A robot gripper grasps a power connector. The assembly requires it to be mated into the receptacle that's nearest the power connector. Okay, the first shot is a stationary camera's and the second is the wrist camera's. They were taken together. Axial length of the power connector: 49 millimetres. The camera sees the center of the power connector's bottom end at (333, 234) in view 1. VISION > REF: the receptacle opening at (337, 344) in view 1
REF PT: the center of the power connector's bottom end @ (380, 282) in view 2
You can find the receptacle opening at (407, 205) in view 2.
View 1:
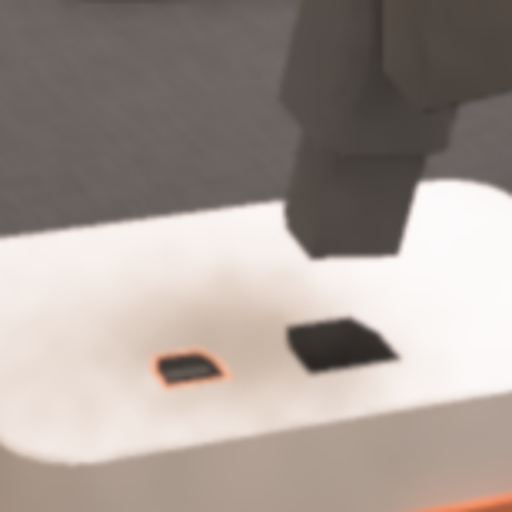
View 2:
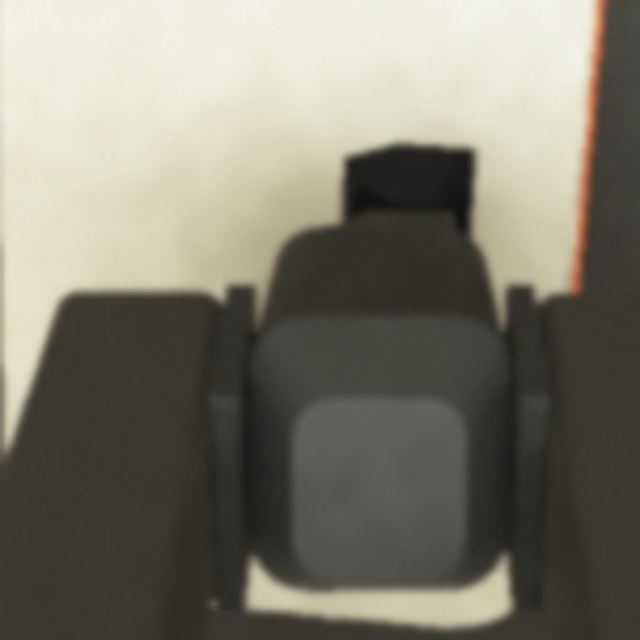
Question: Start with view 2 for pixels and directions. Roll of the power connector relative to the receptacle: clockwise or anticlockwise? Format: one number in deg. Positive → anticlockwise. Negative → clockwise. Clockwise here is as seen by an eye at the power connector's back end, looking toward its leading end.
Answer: 3
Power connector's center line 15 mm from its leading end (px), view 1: (357, 139)
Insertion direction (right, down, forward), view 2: [0.07, -0.27, 0.96]
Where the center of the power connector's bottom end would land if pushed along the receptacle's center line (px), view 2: (396, 213)
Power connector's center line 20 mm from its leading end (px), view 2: (380, 349)
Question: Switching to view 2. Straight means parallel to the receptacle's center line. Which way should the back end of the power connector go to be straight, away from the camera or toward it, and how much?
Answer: Away from the camera, 9 degrees.
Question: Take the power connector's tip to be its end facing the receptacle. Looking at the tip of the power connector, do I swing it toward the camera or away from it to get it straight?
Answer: Toward
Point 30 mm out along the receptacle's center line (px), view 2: (380, 333)
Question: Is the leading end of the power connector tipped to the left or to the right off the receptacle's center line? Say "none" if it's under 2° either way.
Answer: Left
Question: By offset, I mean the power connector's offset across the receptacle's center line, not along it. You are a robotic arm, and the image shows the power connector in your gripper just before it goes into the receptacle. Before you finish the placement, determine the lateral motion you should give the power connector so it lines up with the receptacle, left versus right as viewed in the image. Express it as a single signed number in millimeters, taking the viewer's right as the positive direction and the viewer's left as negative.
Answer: +1.0 mm
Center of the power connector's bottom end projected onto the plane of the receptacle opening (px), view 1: (327, 341)
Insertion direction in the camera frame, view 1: [-0.09, 0.83, 0.55]
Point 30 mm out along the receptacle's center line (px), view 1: (347, 153)
